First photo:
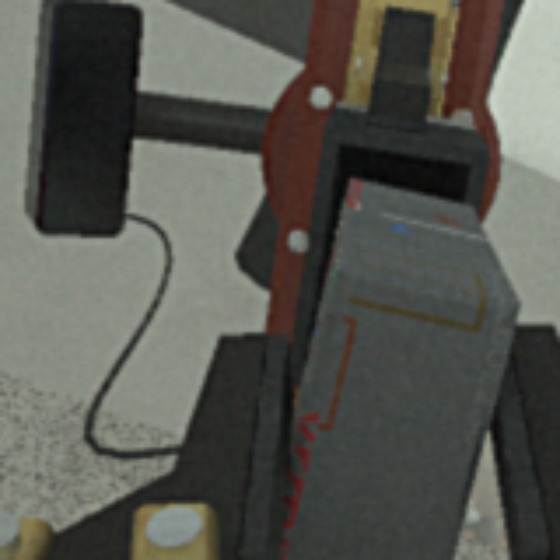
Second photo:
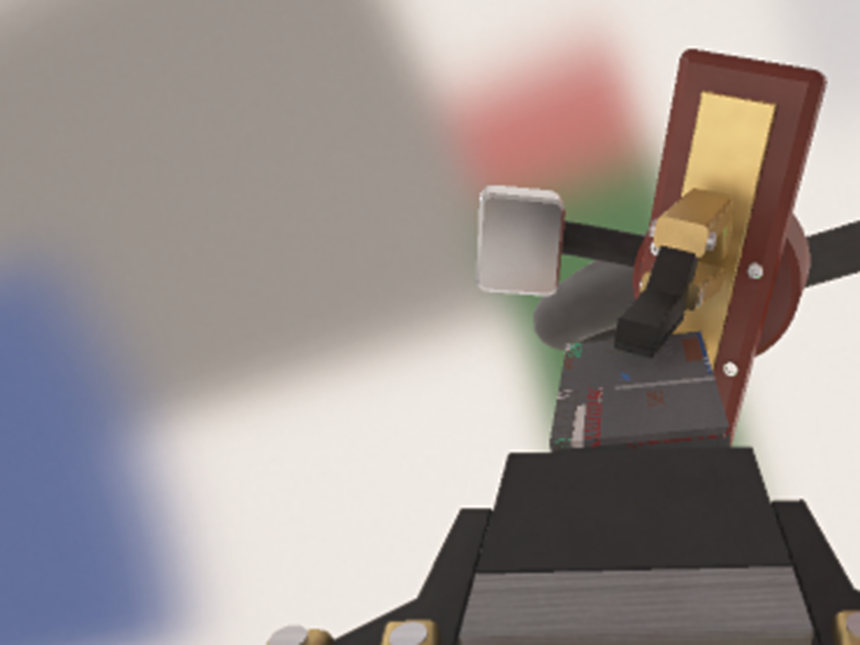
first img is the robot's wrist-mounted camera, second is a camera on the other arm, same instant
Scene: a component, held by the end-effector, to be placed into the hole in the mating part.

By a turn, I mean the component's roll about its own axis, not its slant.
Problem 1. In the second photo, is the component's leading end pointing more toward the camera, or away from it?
toward

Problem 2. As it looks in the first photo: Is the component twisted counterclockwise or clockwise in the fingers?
clockwise

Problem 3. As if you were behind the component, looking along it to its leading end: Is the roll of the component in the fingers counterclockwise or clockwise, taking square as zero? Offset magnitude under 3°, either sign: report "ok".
clockwise

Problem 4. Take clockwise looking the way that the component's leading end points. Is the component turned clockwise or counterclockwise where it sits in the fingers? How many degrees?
clockwise, 15.6°
